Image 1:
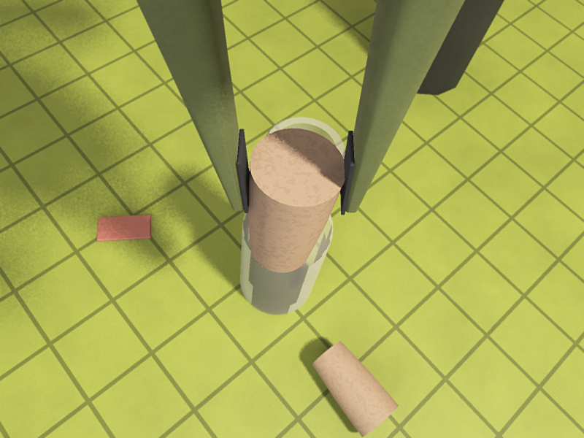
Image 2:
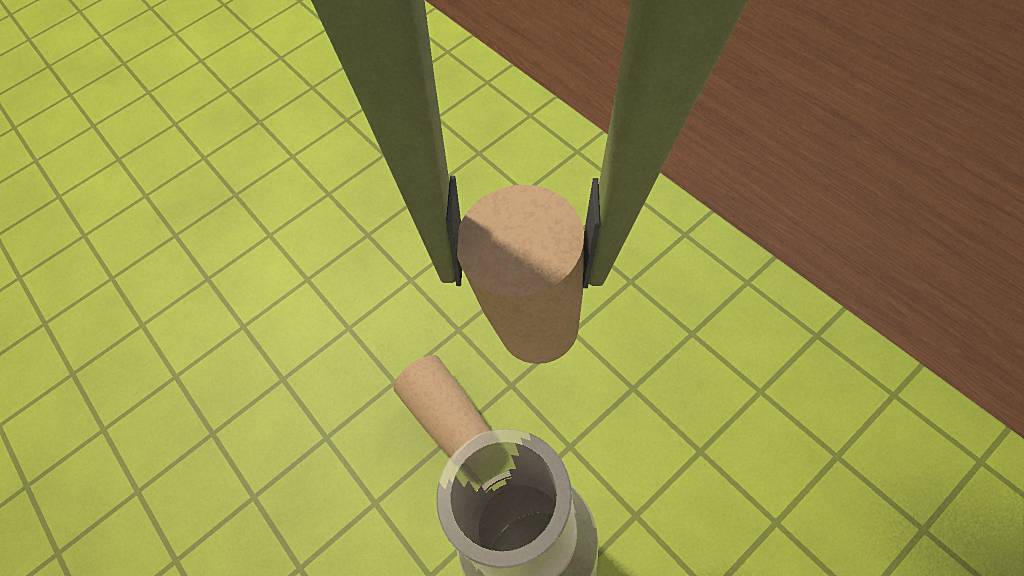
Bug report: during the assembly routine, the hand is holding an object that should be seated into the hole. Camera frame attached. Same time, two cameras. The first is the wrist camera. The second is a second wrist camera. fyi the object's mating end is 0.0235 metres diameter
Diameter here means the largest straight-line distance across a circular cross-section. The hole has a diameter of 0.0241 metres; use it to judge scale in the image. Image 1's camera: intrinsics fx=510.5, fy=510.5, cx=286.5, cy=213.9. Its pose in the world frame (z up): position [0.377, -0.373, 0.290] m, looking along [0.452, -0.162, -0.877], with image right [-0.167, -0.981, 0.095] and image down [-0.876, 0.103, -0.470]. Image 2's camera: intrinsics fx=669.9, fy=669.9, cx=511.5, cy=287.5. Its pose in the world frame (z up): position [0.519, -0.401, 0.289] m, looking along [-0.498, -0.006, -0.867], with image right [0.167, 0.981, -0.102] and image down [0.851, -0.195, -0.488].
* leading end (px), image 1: (280, 244)
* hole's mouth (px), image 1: (304, 149)
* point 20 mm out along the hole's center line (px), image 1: (312, 114)
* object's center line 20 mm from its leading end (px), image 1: (287, 213)
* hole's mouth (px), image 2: (503, 494)
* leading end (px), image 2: (538, 326)
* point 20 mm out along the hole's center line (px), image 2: (491, 472)
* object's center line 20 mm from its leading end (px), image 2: (531, 291)
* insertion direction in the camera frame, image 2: [0.10, 0.49, 0.87]
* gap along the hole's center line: 2.3 mm
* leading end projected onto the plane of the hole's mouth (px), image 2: (539, 330)
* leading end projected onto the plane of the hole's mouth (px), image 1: (279, 247)

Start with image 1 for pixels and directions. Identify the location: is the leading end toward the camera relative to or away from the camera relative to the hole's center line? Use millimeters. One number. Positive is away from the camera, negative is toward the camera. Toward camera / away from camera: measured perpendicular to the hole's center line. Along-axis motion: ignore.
-41.5

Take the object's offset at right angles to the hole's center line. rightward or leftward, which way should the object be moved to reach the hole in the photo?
rightward

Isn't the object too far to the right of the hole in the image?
No

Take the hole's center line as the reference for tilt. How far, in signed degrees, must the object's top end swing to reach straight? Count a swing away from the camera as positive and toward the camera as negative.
-3.2°

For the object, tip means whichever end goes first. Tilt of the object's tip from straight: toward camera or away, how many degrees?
Toward, 3.2°

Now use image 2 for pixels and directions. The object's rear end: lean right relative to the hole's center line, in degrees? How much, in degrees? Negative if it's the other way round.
-1.9
